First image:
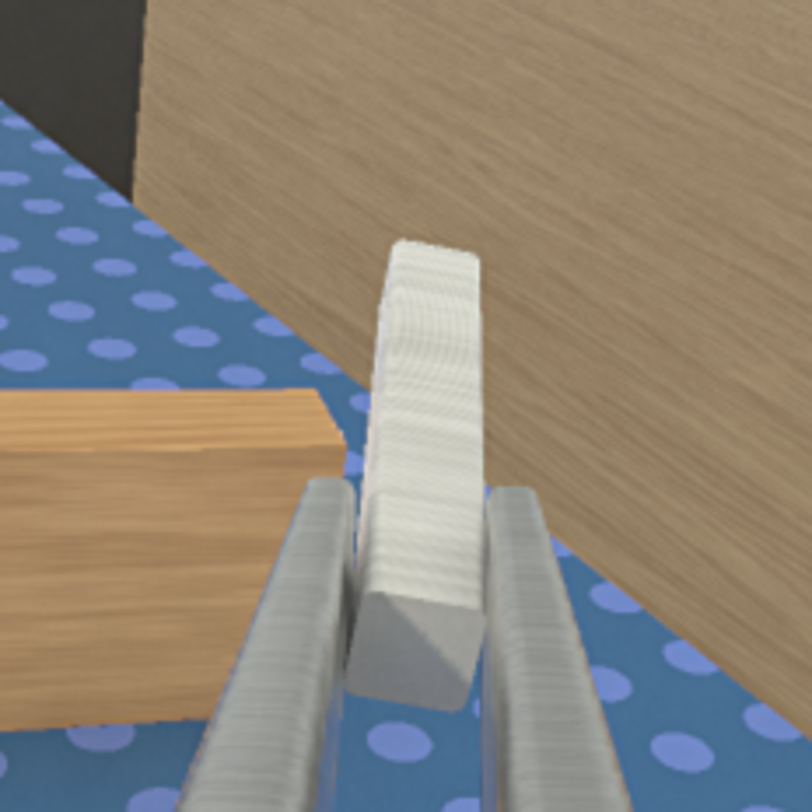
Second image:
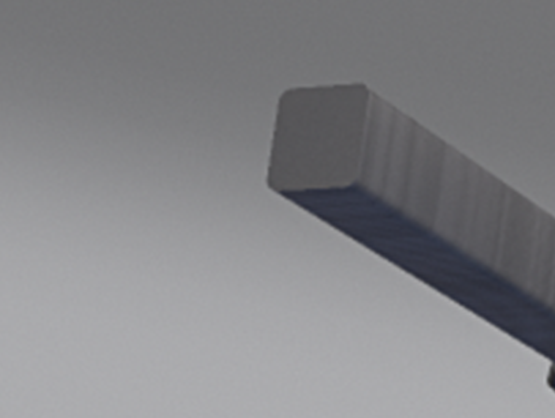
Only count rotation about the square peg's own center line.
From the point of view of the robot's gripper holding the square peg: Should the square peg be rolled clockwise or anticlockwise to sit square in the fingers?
anticlockwise

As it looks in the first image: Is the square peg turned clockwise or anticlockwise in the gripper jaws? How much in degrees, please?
clockwise, 9 degrees

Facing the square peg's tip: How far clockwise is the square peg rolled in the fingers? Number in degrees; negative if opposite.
-9

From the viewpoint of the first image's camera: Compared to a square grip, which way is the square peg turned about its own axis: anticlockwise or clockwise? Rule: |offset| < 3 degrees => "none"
clockwise
